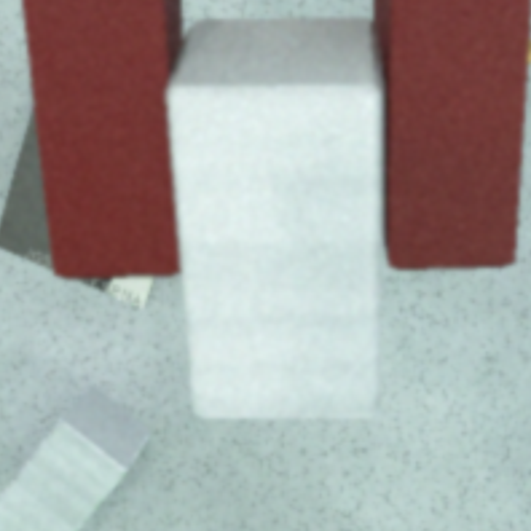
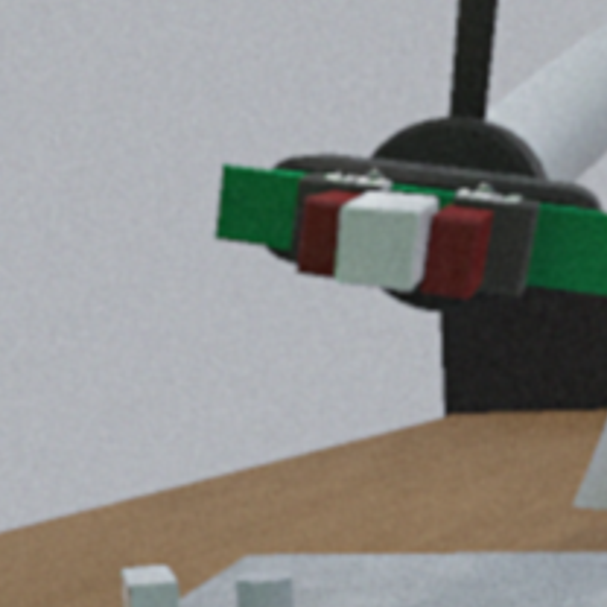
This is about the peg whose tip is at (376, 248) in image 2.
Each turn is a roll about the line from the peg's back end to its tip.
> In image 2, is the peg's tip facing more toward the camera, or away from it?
toward
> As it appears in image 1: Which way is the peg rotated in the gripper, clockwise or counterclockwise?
clockwise
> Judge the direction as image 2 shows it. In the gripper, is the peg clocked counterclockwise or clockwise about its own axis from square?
counterclockwise
